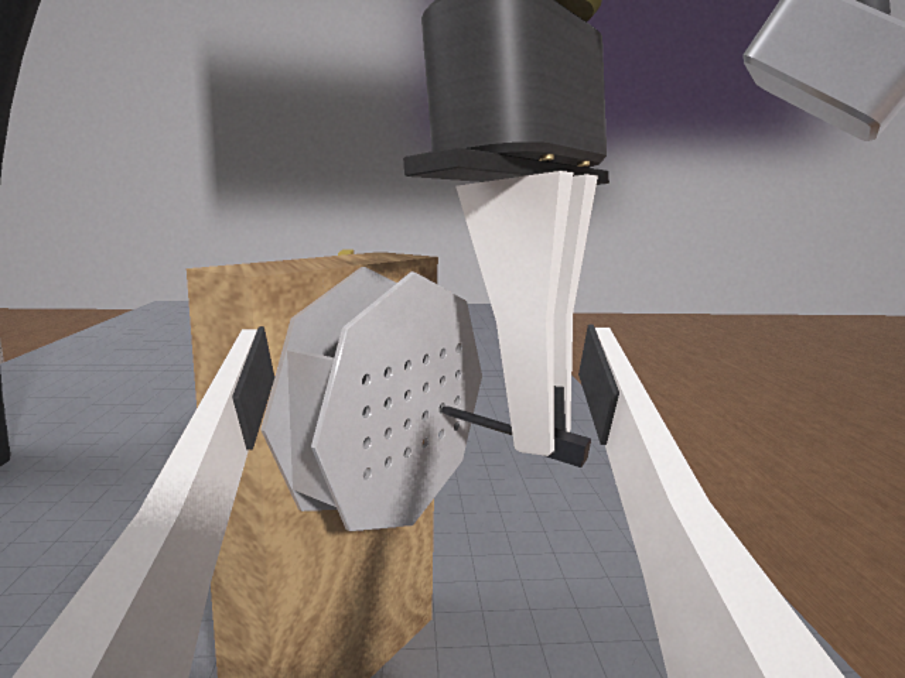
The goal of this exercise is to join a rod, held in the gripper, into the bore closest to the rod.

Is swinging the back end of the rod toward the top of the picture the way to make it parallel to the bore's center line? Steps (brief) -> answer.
Leading end at (443, 409)
50 mm back along its center line: (550, 442)
If it were straight, that would be at (546, 435)
The difference has a component of 6.0 px toward the bottom of the picture
At about 2.49 px/mm, that's 6.0 / 2.49 = 2.4 mm
Its back end leans asin(2.4 / 50) = 3° that way, so its leading end points toward the top of the picture
=> Yes
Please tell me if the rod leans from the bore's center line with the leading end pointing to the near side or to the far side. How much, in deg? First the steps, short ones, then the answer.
Leading end at (443, 409)
50 mm back along its center line: (550, 442)
If it were straight, that would be at (546, 435)
The difference has a component of 7.6 px to the far side
At about 0.93 px/mm, that's 7.6 / 0.93 = 8.2 mm
Its back end leans asin(8.2 / 50) = 9° that way, so its leading end points to the near side
=> 9 deg to the near side
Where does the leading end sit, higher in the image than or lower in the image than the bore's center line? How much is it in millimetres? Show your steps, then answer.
Leading end at (443, 409), bore at (442, 408)
Gap along the axis ≈ 0.4 mm
Pushed straight in, it lands at (442, 409)
Its miss has a component of 1.0 px toward the bottom of the picture
Scale that way ≈ 2.27 px/mm
Offset = 1.0 / 2.27 = 0.4 mm
=> 0.4 mm lower
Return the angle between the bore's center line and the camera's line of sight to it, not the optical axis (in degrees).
58
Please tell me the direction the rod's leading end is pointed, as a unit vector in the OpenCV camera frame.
[-0.89, -0.22, 0.40]
